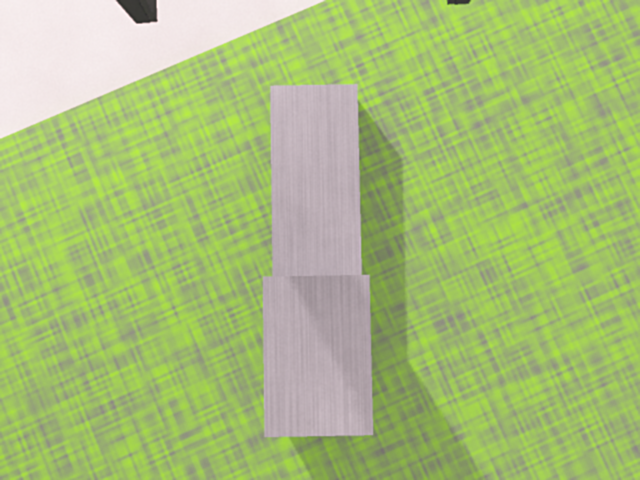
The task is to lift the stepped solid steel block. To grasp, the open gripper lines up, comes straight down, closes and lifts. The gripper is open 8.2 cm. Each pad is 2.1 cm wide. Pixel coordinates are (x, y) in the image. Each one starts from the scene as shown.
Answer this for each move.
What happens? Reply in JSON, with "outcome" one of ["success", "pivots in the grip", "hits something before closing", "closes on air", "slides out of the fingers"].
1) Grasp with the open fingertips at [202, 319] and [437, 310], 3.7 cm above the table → {"outcome": "success"}
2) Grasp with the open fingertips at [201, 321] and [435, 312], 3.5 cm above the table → {"outcome": "success"}
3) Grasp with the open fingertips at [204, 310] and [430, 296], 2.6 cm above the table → {"outcome": "success"}
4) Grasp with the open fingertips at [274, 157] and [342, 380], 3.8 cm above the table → {"outcome": "hits something before closing"}
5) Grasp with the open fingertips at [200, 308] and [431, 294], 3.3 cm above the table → {"outcome": "success"}
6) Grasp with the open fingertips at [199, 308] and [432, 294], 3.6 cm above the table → {"outcome": "success"}
